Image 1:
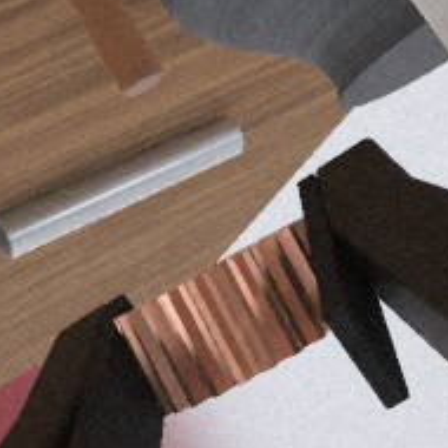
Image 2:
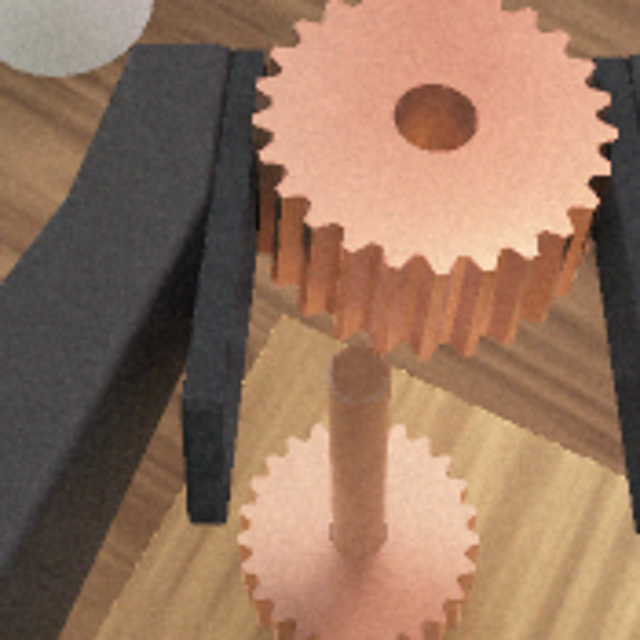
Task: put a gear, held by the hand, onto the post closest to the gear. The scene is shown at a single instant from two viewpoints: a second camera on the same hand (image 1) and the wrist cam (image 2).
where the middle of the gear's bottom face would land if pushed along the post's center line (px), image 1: x=125, y=110
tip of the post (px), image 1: x=144, y=85
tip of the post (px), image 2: x=359, y=372
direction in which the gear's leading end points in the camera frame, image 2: [-0.07, 0.61, 0.79]
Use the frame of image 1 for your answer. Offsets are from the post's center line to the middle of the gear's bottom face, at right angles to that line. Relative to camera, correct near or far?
Near
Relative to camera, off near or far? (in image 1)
Far
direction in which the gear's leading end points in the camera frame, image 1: [-0.47, -0.87, 0.12]
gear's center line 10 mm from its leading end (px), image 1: x=257, y=344
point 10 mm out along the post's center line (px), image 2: x=359, y=323
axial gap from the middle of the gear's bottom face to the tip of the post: 21 mm
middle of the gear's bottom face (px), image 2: x=419, y=209
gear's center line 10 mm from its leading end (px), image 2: x=433, y=130
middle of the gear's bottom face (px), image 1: x=215, y=264
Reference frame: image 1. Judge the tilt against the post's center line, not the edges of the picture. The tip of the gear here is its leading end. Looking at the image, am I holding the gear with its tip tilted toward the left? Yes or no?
No
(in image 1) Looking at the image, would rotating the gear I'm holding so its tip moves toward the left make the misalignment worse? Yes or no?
No
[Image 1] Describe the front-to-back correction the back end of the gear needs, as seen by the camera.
Leaning toward the camera
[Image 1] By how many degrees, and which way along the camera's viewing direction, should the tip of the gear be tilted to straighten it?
7° away from the camera
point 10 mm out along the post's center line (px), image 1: x=188, y=159
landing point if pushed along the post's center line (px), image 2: x=411, y=323
